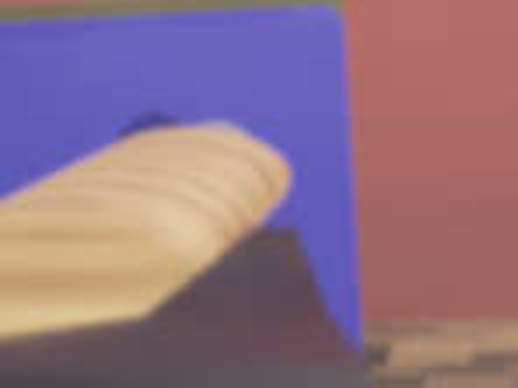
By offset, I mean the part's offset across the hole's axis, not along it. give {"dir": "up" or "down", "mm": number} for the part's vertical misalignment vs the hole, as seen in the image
{"dir": "up", "mm": 2.3}
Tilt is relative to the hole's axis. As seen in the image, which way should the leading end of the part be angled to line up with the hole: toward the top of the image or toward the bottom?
top
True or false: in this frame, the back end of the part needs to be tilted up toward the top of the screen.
False
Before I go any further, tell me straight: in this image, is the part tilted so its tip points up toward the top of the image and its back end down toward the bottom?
No
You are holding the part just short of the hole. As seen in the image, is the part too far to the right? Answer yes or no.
Yes
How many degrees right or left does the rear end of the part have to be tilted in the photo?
15° right.
